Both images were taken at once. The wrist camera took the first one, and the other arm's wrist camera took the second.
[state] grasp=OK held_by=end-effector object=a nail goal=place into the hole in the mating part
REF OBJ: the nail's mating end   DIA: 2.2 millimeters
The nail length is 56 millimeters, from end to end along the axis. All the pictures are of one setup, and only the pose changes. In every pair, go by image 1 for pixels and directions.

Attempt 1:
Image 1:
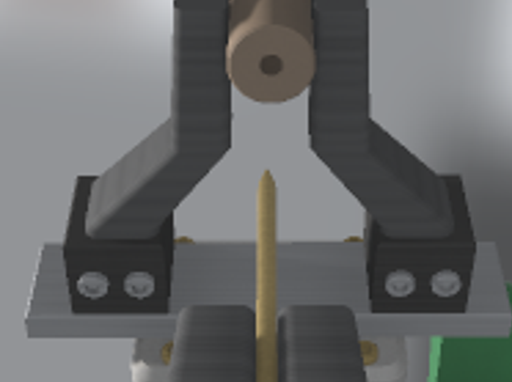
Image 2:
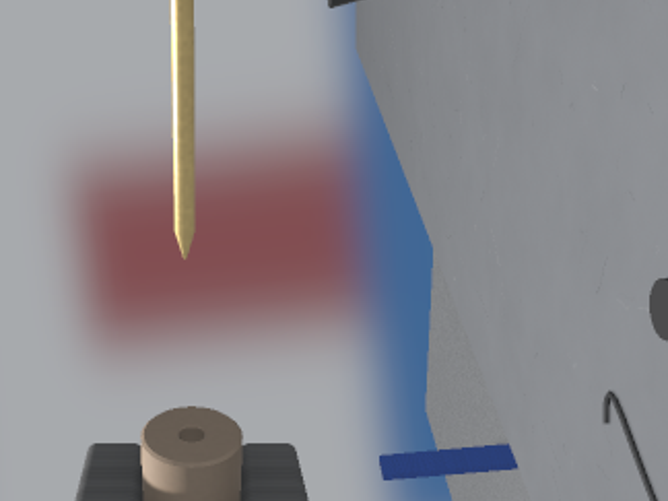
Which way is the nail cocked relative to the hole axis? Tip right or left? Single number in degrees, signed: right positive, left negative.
0
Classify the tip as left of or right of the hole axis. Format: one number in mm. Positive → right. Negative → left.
-0.8
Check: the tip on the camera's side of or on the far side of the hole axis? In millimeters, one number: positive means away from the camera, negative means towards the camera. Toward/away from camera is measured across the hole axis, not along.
1.7
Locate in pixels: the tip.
(267, 169)
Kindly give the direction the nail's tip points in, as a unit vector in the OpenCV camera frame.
[-0.01, -0.58, 0.82]
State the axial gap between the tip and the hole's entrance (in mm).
24.7 mm

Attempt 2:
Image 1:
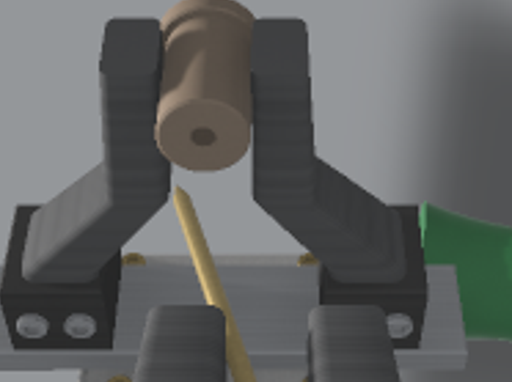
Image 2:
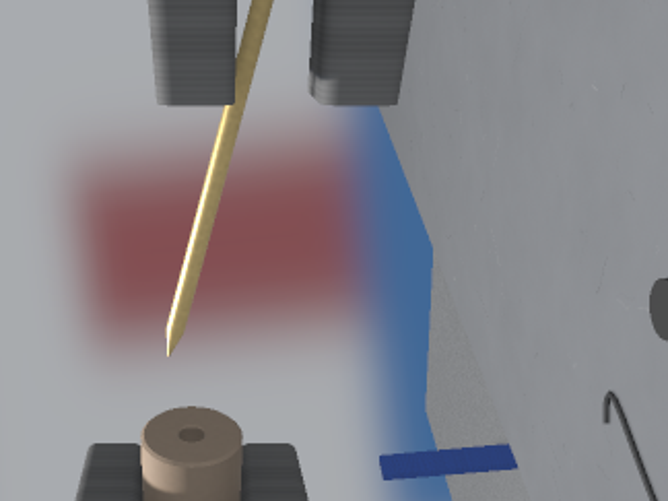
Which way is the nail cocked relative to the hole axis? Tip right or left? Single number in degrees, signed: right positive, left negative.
-13
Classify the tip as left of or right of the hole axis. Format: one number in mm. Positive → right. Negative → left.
-2.9
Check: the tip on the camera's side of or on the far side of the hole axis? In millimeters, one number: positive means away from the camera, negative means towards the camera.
-0.6
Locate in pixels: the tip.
(177, 186)
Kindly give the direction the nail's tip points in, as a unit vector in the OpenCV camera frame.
[-0.26, -0.51, 0.82]
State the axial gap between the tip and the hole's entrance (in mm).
10.8 mm

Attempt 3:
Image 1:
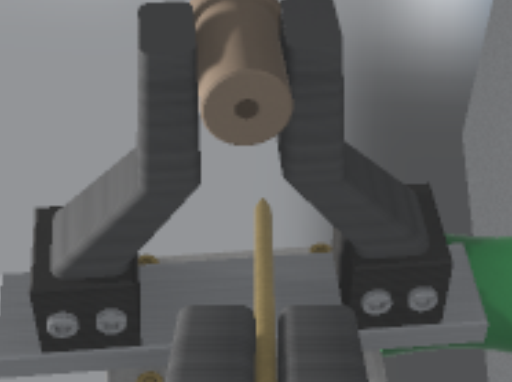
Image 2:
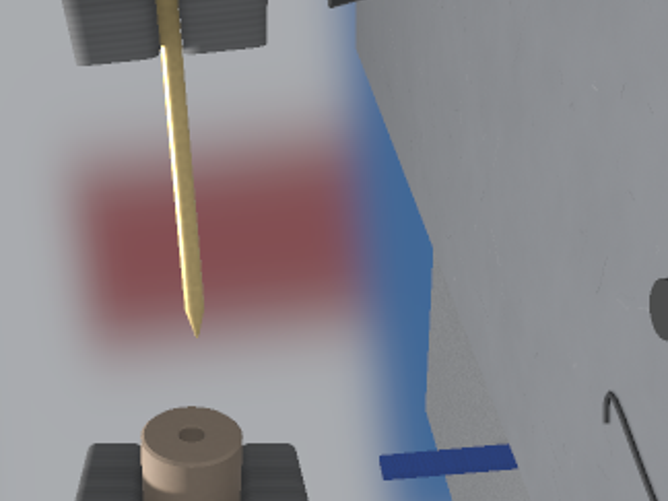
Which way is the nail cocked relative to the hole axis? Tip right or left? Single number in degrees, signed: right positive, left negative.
4
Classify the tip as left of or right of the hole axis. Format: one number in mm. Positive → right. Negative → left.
0.3
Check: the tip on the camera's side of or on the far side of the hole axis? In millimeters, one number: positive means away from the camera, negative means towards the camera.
3.2
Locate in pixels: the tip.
(262, 198)
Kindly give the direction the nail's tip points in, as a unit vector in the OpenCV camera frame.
[-0.03, -0.46, 0.89]
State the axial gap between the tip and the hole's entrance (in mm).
15.6 mm

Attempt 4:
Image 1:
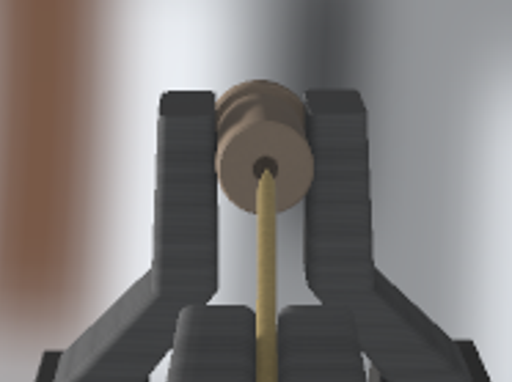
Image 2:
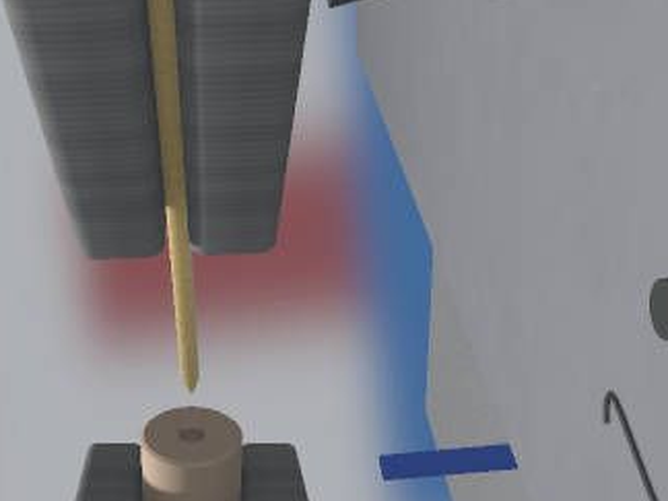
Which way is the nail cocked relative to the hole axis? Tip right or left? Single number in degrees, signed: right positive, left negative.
2
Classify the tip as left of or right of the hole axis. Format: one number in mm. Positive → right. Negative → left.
0.0
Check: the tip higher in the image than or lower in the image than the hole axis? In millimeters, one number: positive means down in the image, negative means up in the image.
-1.3
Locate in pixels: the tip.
(267, 169)
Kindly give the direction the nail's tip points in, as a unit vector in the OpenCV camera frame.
[-0.01, -0.58, 0.82]
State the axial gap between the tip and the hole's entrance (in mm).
5.2 mm

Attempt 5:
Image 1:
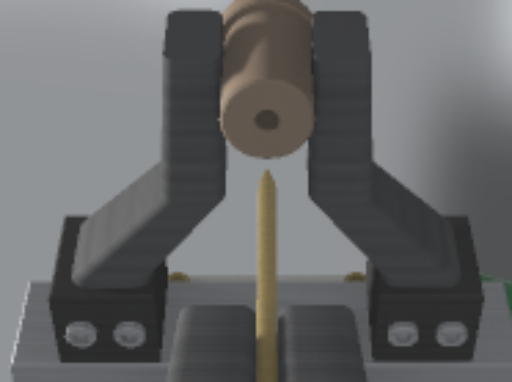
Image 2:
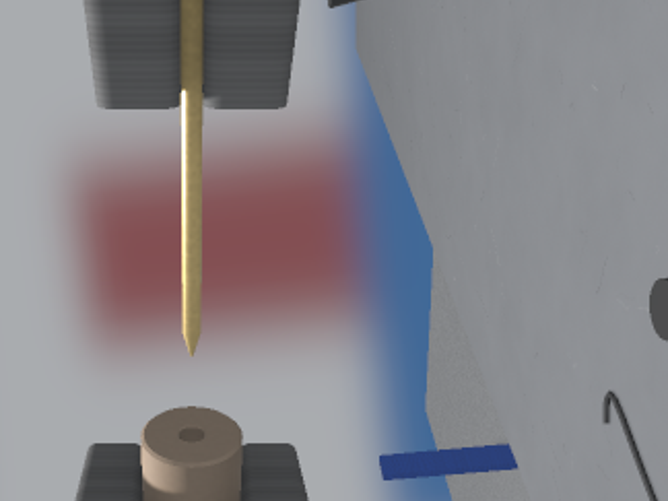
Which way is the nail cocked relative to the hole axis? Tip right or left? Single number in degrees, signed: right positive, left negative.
0
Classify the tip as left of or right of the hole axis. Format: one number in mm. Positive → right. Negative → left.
0.0
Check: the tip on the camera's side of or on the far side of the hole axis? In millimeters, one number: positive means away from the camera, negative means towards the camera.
0.0
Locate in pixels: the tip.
(267, 169)
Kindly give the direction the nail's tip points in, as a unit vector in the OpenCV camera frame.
[-0.01, -0.58, 0.82]
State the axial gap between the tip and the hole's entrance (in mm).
11.3 mm
